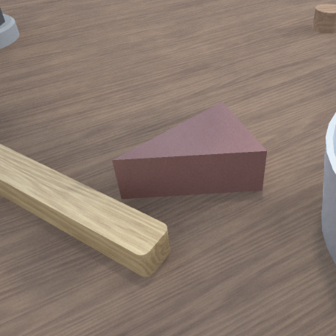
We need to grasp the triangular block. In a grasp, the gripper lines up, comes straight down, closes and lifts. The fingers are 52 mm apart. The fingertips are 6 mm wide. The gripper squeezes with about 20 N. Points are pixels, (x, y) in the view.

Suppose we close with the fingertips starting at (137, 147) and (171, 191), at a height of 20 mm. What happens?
It's held firmly, and lifts cleanly.
